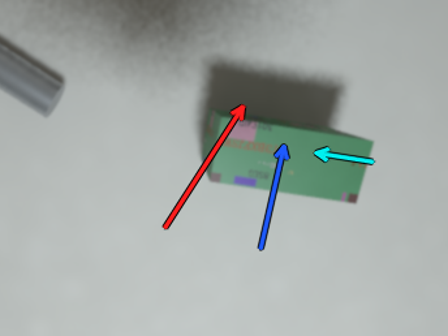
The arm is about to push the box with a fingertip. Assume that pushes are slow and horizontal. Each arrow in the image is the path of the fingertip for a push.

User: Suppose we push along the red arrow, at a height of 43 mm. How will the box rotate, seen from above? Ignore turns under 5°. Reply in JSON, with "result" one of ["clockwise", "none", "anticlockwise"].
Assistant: {"result": "clockwise"}
